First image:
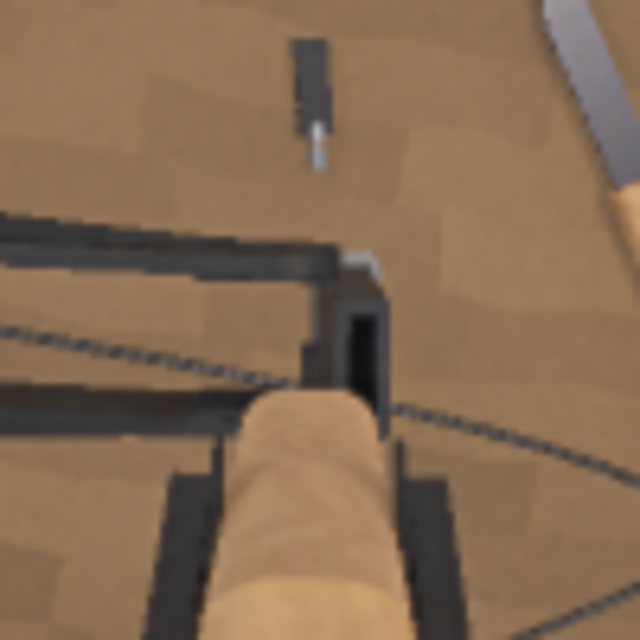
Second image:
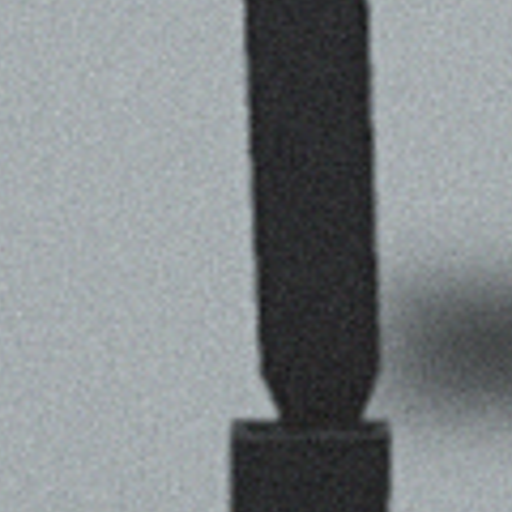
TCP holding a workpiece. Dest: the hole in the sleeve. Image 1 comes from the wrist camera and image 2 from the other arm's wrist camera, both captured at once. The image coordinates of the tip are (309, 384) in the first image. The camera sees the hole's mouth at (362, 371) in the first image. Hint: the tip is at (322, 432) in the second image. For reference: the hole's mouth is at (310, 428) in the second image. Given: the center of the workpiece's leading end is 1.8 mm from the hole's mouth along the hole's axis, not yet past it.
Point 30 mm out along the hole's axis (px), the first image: (379, 416)
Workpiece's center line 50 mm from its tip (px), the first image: (309, 451)
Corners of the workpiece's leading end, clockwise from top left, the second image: (286, 431), (358, 429), (359, 432), (285, 435)
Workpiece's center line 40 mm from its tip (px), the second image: (309, 92)
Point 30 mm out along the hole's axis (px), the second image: (310, 186)
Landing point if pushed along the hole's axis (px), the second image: (322, 446)
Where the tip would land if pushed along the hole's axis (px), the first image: (309, 381)
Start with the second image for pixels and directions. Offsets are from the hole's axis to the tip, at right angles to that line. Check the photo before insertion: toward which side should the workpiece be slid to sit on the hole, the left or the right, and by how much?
The left, 1.5 mm
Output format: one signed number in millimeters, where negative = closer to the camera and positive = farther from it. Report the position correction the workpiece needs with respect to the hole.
7.0
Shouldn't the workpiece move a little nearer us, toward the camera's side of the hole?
No
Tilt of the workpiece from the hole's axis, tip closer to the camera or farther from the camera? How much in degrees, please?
Farther, 3 deg
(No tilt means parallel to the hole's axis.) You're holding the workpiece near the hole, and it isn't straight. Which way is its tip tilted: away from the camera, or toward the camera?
away
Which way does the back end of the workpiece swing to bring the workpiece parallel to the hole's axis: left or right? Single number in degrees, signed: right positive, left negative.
2
